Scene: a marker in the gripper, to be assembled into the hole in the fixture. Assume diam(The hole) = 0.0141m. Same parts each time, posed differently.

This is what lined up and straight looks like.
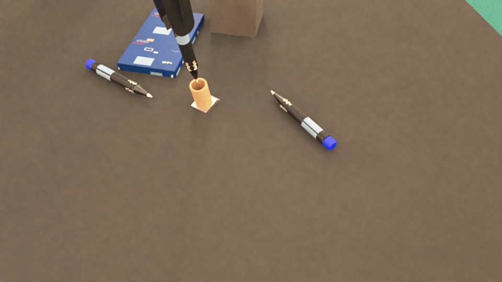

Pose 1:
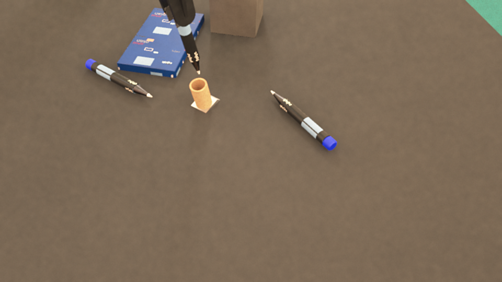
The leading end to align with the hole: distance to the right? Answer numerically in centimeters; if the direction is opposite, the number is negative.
-0.43
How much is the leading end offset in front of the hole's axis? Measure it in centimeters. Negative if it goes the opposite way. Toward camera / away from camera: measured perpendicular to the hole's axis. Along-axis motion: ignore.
-1.37
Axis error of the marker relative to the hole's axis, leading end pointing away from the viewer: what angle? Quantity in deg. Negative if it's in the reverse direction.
-1
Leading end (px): (199, 73)
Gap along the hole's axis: 0.02 cm

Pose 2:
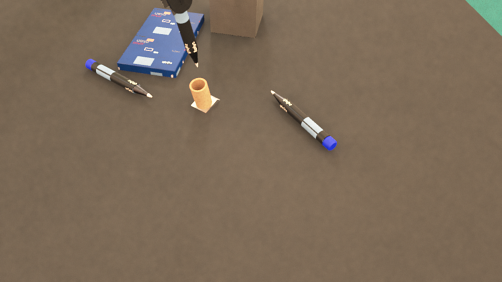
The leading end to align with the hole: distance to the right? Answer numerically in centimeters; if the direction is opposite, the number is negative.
-0.49
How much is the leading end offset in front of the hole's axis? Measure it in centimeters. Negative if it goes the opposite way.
-0.18
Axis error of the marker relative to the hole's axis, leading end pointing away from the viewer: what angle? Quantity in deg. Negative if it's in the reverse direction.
-3
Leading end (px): (197, 66)
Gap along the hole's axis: 2.32 cm

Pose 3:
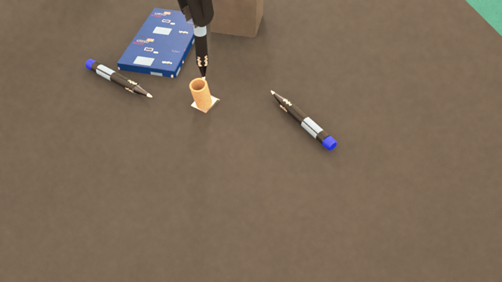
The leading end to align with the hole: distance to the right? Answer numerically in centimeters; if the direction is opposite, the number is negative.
-0.66
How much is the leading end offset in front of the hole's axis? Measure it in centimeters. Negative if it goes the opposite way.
-0.30
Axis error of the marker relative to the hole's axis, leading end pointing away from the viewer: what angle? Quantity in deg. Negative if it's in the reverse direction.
-6
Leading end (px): (203, 80)
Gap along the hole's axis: 0.04 cm

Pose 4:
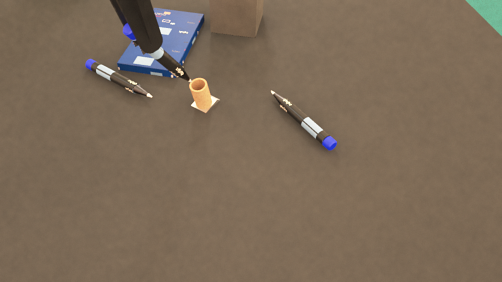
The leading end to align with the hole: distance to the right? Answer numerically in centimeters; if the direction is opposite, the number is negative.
0.53
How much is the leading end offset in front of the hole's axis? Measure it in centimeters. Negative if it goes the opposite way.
0.17
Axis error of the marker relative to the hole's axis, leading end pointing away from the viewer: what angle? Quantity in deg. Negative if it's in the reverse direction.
6
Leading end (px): (191, 82)
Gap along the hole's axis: 0.88 cm

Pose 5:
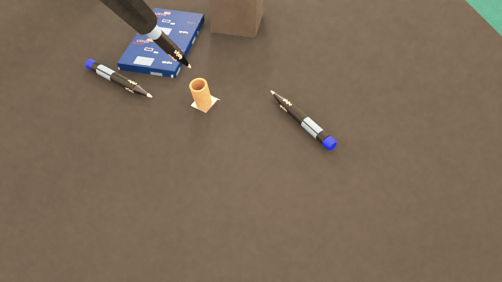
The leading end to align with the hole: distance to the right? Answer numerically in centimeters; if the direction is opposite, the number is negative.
0.17
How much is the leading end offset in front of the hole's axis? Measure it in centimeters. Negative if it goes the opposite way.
0.09
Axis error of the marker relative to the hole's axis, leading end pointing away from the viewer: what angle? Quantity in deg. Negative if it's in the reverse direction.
4
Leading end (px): (190, 67)
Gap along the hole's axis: 2.71 cm

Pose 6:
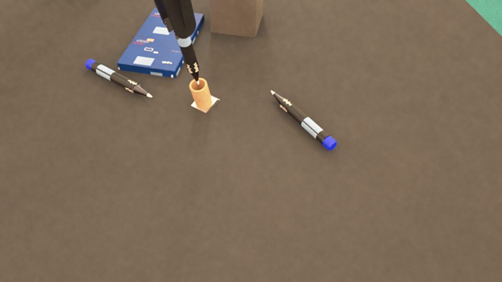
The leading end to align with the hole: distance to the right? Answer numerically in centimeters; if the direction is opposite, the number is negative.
-0.04
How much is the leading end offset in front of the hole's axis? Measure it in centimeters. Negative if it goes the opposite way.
0.10
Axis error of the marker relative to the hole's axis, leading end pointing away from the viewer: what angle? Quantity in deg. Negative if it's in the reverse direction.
0
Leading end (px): (198, 83)
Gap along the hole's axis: 0.26 cm

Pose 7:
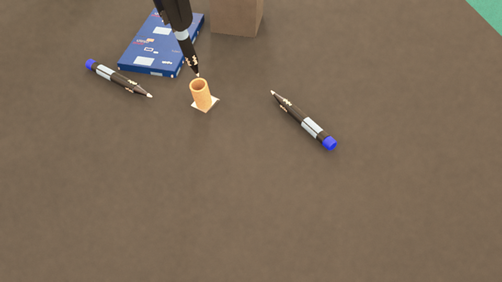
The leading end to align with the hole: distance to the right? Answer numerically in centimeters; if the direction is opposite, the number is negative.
-0.26
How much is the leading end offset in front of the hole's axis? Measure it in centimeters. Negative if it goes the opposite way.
-0.12
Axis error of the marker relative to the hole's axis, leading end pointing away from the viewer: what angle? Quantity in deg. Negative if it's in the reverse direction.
2
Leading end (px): (198, 76)
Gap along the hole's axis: 1.07 cm
